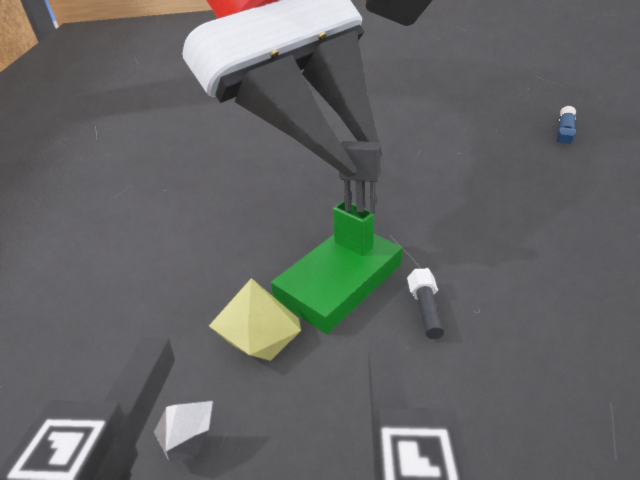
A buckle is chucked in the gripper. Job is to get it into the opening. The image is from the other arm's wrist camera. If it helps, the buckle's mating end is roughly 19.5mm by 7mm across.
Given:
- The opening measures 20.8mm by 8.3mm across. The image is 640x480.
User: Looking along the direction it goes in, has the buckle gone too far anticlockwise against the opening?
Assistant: Yes
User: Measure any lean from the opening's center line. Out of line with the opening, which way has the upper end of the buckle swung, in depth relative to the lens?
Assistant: Away from the lens
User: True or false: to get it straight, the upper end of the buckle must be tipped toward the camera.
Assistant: True
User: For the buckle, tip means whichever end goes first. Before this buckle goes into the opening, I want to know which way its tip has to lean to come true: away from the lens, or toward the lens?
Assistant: Away from the lens
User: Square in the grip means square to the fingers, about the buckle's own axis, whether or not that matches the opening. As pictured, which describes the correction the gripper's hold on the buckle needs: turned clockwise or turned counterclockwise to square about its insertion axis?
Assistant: It needs to be turned clockwise.
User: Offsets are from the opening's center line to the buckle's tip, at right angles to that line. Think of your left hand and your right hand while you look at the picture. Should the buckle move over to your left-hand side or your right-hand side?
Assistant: It should move over to the left-hand side.
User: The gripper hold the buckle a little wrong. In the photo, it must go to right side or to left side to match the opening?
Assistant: Left side
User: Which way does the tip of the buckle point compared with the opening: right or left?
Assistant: Right
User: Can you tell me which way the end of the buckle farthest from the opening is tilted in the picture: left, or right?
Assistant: Left
